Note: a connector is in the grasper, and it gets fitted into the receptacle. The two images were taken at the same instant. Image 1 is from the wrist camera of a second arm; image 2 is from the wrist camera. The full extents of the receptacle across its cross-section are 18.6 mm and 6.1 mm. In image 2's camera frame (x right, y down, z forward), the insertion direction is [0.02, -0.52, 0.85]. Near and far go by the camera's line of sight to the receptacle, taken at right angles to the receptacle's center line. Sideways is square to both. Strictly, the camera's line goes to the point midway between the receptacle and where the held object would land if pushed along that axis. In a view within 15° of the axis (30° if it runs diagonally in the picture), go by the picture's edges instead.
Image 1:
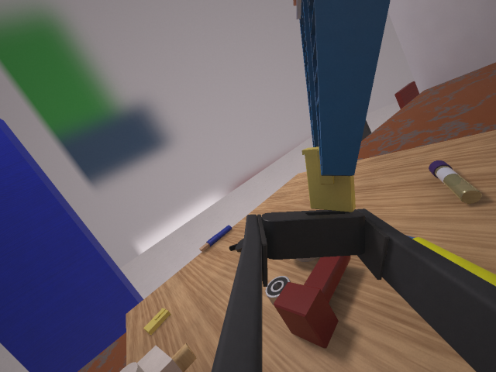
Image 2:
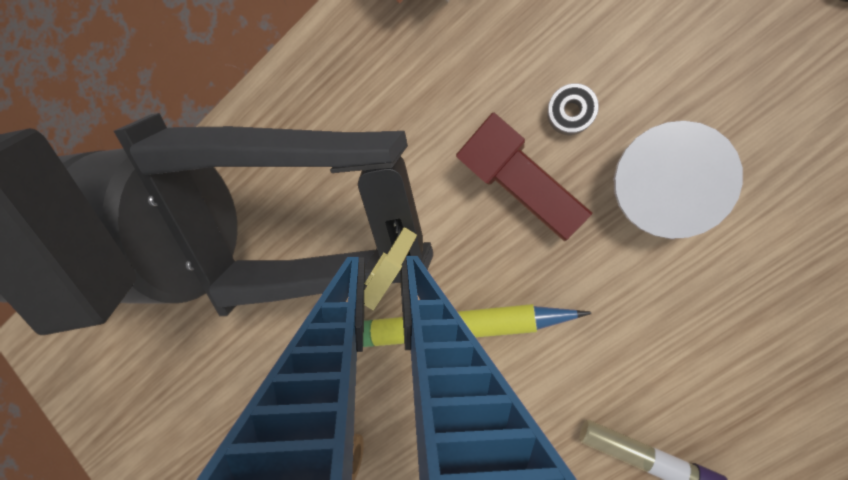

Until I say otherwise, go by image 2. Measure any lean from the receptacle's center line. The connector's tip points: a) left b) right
b
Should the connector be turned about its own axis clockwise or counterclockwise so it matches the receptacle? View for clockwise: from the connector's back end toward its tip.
Counterclockwise
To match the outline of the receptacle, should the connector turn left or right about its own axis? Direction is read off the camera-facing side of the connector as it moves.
Left
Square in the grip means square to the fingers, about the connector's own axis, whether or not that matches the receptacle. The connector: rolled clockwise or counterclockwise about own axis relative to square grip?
Clockwise
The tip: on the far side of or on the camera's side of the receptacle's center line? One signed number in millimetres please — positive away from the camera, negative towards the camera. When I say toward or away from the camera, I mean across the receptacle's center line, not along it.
+2
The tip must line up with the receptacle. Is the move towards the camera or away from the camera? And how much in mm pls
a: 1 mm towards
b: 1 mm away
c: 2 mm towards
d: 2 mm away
c
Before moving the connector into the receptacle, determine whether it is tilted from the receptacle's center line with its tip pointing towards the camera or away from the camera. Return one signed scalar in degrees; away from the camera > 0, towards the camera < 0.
+4
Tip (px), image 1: [332, 208]
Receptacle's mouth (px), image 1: [327, 213]
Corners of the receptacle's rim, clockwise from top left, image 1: [304, 212], [344, 210], [351, 213], [308, 215]
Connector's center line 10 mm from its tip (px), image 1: [330, 186]
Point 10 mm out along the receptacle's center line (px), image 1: [326, 190]
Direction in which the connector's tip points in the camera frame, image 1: [0.17, 0.95, 0.25]
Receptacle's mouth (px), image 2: [398, 240]
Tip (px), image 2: [399, 248]
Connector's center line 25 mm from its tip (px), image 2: [380, 282]
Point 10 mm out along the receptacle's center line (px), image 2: [396, 255]
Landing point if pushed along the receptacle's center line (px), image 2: [399, 245]
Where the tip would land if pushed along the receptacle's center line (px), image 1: [332, 212]
